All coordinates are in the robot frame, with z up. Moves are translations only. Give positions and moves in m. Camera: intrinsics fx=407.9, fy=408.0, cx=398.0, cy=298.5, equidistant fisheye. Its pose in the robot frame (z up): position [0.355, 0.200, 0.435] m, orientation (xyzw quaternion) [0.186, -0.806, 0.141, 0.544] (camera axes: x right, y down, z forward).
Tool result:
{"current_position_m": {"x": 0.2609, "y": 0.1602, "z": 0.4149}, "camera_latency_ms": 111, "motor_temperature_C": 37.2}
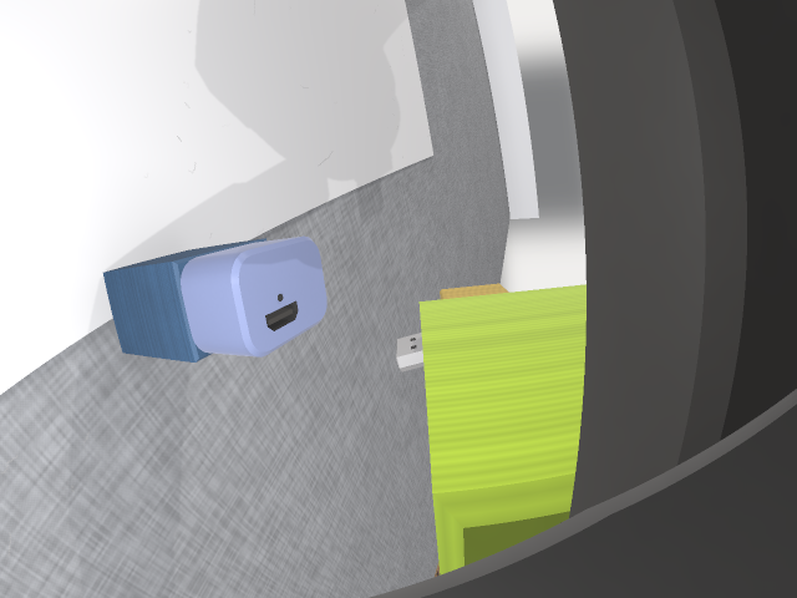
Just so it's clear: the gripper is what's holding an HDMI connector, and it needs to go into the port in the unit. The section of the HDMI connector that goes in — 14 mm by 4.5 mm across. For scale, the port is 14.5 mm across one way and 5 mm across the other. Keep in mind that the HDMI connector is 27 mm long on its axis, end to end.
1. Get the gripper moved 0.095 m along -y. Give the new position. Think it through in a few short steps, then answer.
Now at {"x": 0.2609, "y": 0.1602, "z": 0.4149}
Move by {"x": 0.0000, "y": -0.0950, "z": 0.0000}
x: 0.2609 + 0.0000 = 0.2609
y: 0.1602 - 0.0950 = 0.0652
z: 0.4149 + 0.0000 = 0.4149
So: {"x": 0.2609, "y": 0.0652, "z": 0.4149}
